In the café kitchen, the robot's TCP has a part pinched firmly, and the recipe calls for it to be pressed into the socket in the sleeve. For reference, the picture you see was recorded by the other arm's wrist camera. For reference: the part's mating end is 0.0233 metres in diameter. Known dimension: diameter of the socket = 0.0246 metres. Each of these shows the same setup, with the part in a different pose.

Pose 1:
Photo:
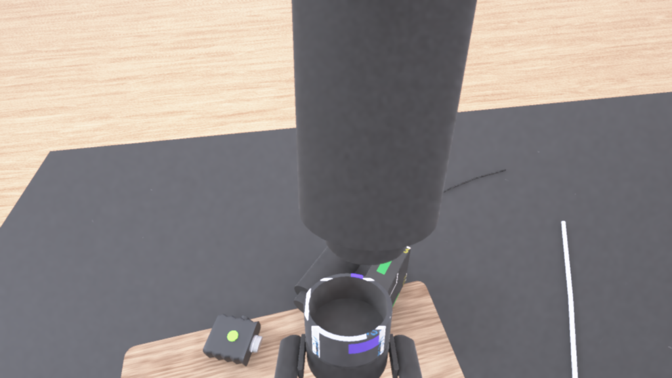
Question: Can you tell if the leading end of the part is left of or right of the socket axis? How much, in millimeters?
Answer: right, 4.6 mm
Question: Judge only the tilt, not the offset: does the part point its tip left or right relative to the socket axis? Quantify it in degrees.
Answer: left, 1°
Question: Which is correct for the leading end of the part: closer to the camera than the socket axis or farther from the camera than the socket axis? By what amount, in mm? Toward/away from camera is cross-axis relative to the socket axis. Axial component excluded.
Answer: farther, 0.4 mm
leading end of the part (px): (365, 239)
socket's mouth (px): (347, 303)
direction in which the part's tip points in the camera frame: [-0.02, 0.88, 0.48]

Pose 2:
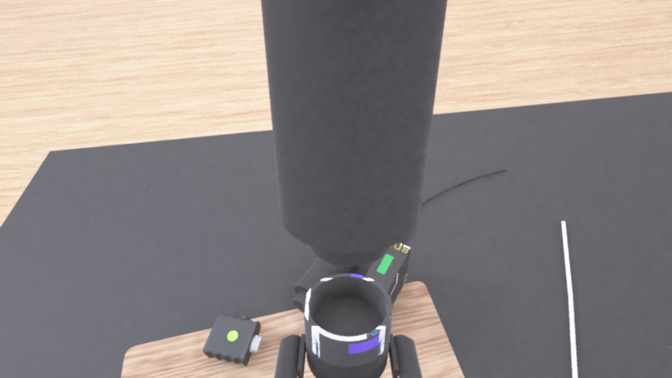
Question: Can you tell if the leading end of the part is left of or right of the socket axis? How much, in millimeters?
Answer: 0.0 mm
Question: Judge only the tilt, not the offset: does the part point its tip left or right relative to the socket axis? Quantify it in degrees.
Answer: 0°
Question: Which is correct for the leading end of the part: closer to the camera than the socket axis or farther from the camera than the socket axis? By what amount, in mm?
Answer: 0.0 mm
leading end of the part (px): (349, 240)
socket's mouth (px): (347, 303)
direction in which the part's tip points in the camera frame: [0.00, 0.87, 0.49]

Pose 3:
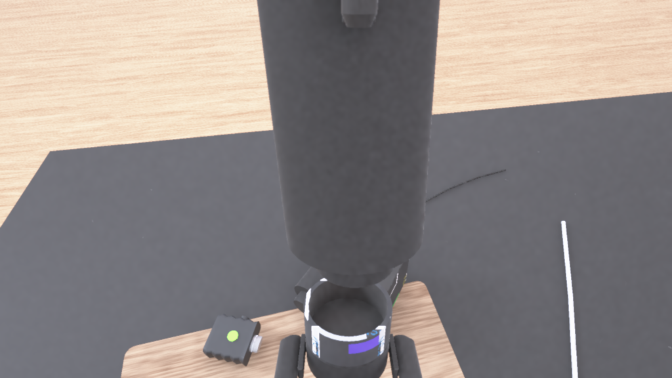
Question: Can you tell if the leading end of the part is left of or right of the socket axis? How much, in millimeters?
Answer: right, 1.9 mm
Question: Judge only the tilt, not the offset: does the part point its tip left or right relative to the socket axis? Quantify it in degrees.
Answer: right, 3°
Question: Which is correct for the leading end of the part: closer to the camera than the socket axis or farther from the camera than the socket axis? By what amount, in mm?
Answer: closer, 1.3 mm
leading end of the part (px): (355, 261)
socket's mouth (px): (347, 303)
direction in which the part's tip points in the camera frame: [0.04, 0.89, 0.45]

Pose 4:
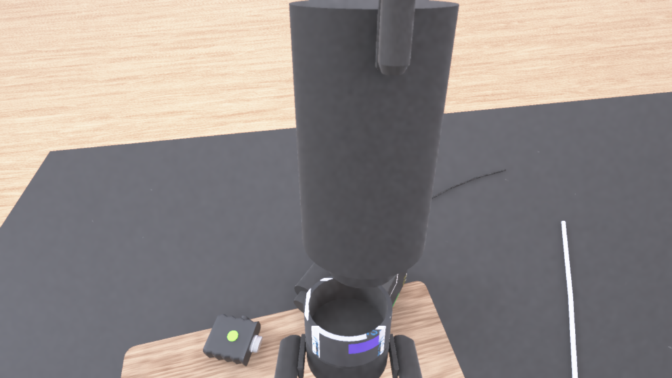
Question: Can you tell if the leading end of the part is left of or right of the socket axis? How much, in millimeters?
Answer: right, 4.0 mm
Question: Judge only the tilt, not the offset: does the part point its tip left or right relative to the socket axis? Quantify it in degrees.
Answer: 0°
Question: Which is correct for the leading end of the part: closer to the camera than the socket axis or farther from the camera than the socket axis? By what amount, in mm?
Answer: farther, 7.8 mm
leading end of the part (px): (362, 263)
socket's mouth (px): (347, 303)
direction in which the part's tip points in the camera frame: [0.00, 0.87, 0.49]

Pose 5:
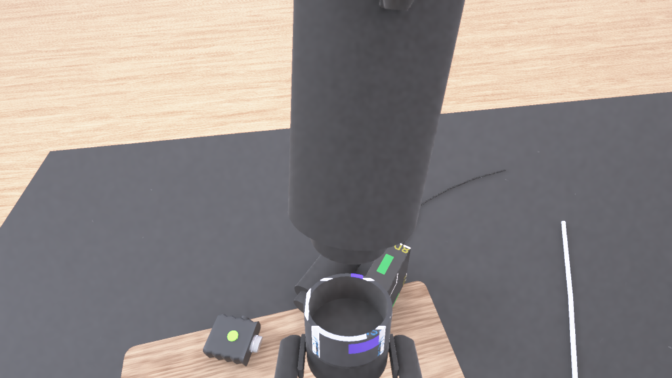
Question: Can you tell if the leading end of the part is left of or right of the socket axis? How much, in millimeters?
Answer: left, 0.1 mm
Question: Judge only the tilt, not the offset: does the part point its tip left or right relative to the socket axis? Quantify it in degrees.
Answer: left, 5°
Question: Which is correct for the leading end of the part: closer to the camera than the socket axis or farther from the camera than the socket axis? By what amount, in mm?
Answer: farther, 5.9 mm
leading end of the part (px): (348, 240)
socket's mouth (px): (347, 303)
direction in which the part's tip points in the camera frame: [-0.08, 0.88, 0.47]

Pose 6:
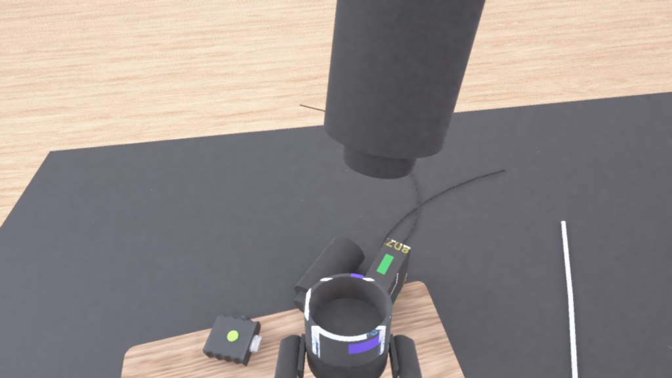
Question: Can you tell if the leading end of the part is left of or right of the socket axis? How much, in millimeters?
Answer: right, 7.5 mm
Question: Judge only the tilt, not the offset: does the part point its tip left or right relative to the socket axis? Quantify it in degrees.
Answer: left, 7°
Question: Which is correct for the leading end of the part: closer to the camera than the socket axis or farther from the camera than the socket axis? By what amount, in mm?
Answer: farther, 24.3 mm
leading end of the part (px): (377, 161)
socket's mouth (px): (347, 303)
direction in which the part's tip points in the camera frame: [-0.12, 0.86, 0.50]

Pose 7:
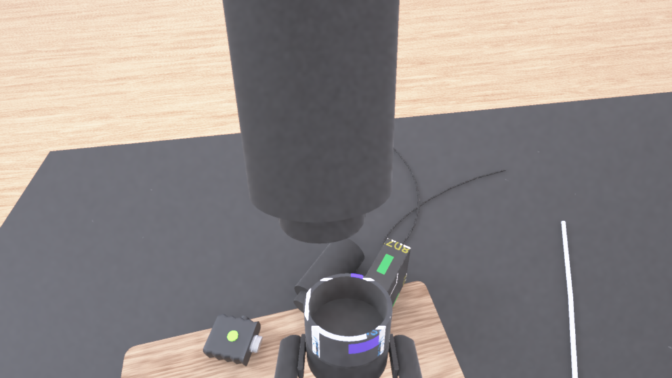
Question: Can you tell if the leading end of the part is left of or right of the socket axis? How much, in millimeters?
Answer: left, 7.3 mm
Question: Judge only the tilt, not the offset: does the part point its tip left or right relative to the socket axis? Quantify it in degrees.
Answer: right, 1°
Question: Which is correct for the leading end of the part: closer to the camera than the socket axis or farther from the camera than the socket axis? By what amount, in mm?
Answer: farther, 0.4 mm
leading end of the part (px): (322, 221)
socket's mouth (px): (347, 303)
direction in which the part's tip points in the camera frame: [0.02, 0.90, 0.43]

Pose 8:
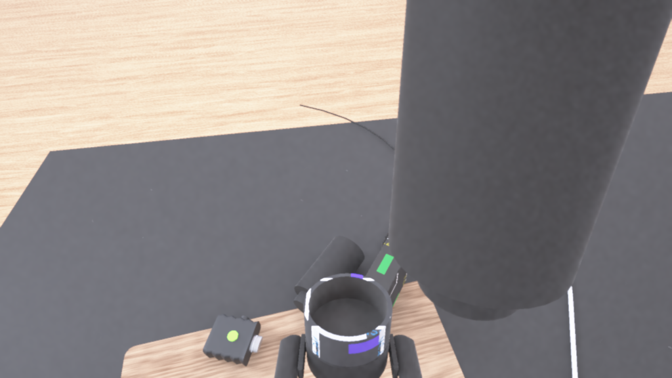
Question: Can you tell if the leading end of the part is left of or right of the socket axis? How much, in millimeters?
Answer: right, 29.8 mm
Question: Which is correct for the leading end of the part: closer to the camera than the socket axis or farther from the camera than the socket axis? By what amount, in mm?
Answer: closer, 15.5 mm
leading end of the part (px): (467, 282)
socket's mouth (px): (347, 303)
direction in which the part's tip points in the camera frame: [0.00, 0.89, 0.46]
